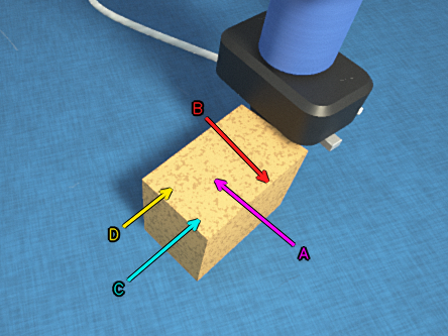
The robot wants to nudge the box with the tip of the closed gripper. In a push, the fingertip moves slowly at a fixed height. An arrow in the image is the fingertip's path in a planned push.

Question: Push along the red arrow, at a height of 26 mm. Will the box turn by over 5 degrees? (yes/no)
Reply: yes
